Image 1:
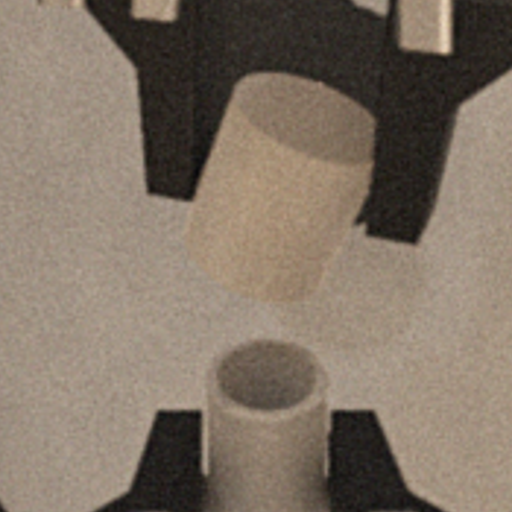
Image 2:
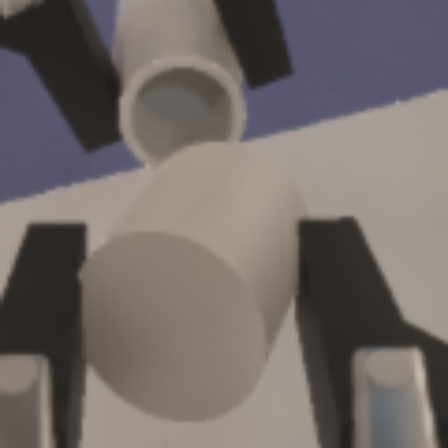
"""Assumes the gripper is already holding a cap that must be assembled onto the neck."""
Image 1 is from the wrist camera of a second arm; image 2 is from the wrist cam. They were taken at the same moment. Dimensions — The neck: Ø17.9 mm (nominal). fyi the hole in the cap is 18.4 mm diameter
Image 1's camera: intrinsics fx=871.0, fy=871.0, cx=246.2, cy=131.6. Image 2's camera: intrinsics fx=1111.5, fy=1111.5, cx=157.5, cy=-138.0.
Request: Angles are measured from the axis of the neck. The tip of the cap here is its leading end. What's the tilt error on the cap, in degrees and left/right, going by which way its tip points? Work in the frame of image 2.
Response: 20° right
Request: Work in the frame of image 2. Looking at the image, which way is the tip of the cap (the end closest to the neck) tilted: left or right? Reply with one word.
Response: right
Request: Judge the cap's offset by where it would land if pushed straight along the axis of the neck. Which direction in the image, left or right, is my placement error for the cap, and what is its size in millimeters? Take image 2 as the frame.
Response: Right, 4.5 mm
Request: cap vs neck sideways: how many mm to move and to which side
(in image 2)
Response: 4.5 mm, left
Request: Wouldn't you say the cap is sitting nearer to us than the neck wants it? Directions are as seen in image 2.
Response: No
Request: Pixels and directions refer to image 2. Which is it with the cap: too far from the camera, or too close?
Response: Too far from the camera, 9.1 mm.
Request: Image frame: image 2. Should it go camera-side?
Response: Yes.
